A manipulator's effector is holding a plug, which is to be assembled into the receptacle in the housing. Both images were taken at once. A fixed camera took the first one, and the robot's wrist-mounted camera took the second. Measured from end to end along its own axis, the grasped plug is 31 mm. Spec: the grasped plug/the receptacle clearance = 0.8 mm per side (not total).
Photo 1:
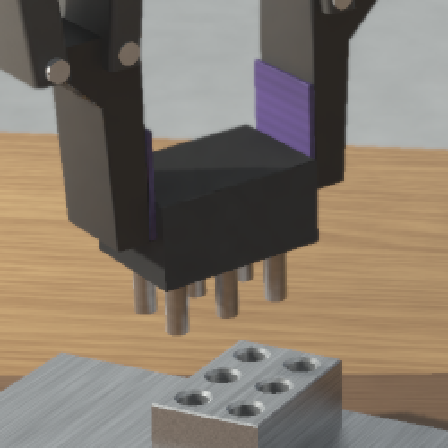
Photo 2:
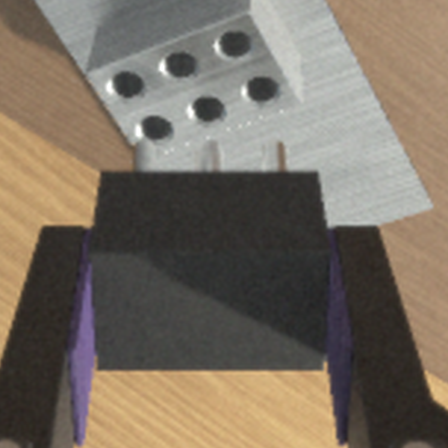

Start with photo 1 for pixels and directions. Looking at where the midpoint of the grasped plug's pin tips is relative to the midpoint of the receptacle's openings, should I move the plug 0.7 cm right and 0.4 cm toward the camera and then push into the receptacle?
Not yet. Swing the plug's tail end 4° away from the camera, pivoting on its leading end. Twist it 26° counterclockwise, as seen from its tail end. Then make that move, and guide it straight in.

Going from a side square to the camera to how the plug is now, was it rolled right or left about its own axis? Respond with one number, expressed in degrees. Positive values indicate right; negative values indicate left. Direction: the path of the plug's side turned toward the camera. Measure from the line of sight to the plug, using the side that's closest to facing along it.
33
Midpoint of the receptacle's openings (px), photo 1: (248, 380)
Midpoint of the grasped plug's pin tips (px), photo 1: (211, 303)
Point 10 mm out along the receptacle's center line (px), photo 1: (247, 335)
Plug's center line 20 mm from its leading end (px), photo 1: (208, 213)
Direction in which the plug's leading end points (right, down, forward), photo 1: [0.00, 0.95, 0.31]
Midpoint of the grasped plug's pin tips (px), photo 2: (209, 176)
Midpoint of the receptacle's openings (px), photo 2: (193, 89)
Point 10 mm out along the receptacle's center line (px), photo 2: (190, 124)
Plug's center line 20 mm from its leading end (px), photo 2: (209, 259)
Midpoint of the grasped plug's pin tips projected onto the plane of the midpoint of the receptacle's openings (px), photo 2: (213, 120)
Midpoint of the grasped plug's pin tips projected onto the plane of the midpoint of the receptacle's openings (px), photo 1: (212, 373)
